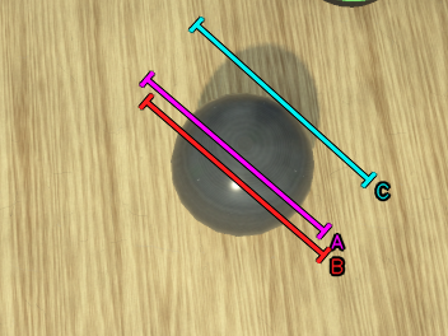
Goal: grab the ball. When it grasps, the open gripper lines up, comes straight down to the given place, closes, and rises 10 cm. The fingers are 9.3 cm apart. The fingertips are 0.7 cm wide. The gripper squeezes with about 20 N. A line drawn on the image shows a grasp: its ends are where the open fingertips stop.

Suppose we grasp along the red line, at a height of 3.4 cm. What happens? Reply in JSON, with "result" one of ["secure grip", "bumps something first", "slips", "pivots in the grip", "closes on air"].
{"result": "secure grip"}
